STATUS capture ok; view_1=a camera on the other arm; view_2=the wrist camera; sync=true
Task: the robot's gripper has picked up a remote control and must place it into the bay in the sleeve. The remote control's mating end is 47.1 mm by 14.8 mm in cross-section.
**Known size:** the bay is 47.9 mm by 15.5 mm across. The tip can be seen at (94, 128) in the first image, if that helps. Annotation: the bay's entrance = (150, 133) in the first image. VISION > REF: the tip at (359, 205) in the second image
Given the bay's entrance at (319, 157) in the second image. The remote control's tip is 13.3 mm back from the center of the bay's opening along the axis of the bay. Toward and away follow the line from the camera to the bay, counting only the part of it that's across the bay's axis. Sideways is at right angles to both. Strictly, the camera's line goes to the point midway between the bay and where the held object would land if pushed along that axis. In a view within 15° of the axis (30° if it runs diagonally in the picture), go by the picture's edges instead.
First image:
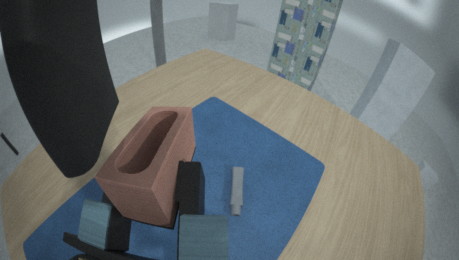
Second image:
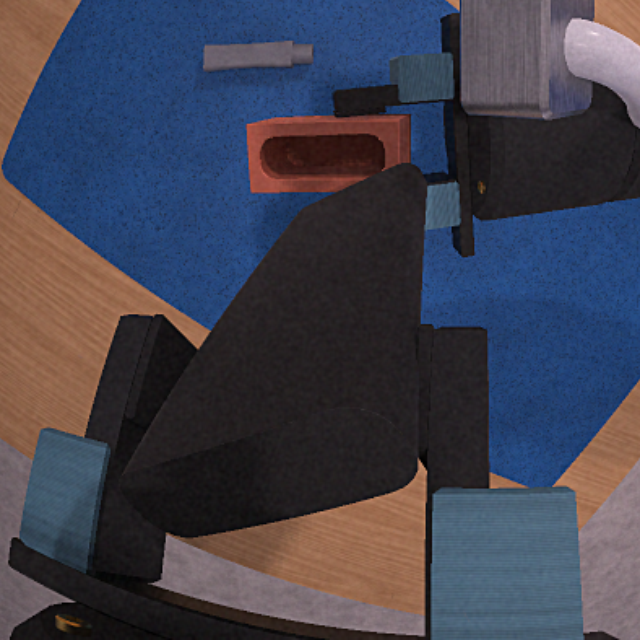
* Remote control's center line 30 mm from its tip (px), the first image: (65, 50)
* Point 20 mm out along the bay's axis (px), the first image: (141, 91)
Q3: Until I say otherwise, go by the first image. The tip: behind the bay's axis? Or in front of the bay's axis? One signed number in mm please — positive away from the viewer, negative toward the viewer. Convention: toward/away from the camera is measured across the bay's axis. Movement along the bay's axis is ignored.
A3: -3.4
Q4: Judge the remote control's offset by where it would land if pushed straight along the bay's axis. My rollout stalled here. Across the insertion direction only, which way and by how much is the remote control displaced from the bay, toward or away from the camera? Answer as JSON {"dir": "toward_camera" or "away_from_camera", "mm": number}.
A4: {"dir": "toward_camera", "mm": 3.4}
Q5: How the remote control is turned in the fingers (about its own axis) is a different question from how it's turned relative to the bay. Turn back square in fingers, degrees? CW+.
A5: +21°
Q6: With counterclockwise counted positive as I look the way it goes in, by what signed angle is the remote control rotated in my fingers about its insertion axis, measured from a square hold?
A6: 21°
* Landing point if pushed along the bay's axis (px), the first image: (106, 156)
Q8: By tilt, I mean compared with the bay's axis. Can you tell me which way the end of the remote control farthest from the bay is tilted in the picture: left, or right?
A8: Left
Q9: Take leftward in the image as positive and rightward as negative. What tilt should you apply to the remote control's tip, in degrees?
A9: 5°
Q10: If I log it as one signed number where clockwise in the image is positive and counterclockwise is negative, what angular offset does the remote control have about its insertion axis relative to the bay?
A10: -23°
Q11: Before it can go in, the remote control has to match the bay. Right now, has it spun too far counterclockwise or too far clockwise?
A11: counterclockwise
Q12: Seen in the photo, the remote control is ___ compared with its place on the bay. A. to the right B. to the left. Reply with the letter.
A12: B
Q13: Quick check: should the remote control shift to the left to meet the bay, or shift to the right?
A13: It should shift to the right.
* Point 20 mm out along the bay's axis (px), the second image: (301, 167)
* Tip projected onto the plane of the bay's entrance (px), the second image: (368, 196)
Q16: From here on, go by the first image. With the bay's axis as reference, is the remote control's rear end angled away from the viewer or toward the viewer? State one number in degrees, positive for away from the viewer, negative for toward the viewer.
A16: -1
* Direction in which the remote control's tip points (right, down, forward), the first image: [0.02, 0.80, 0.61]
